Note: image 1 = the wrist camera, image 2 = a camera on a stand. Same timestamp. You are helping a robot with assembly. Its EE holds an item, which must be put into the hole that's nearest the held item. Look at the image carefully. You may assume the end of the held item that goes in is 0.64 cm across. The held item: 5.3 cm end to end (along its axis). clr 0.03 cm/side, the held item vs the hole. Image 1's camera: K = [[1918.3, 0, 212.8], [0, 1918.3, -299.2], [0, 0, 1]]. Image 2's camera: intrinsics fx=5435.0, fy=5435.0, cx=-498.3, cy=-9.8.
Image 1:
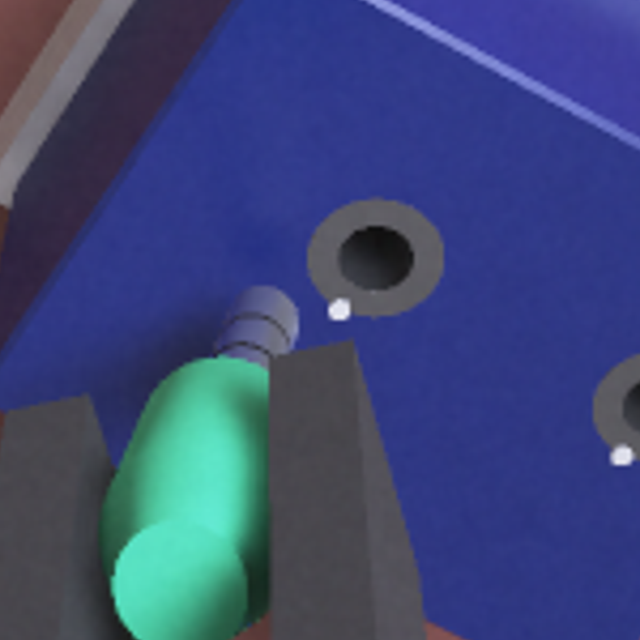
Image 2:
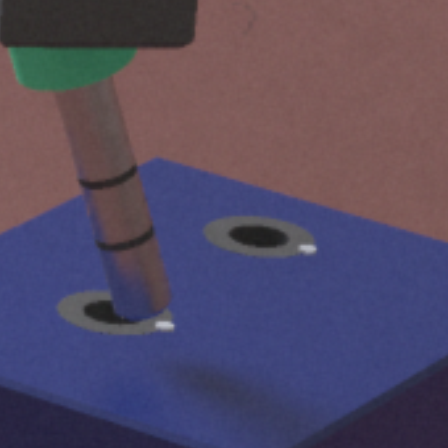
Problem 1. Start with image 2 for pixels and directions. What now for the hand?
Swing the item's tail end 19° to the right and 7° further from the camera, pivoting on its tip. Shift the item 3.3 mm to the left and 10.1 mm further from the camera. Then push it straight in.
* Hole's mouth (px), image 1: (375, 258)
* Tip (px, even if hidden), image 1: (263, 317)
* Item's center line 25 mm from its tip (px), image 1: (232, 420)
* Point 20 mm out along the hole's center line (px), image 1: (390, 404)
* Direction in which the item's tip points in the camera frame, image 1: [0.12, 0.01, 0.99]
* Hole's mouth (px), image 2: (114, 312)
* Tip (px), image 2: (145, 310)
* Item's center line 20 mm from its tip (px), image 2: (99, 145)
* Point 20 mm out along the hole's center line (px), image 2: (130, 140)
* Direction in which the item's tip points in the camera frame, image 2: [0.28, 0.88, 0.37]
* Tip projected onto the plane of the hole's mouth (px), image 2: (141, 351)
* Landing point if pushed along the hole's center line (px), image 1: (263, 285)

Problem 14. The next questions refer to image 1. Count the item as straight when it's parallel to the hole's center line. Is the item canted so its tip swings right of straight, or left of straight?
Right
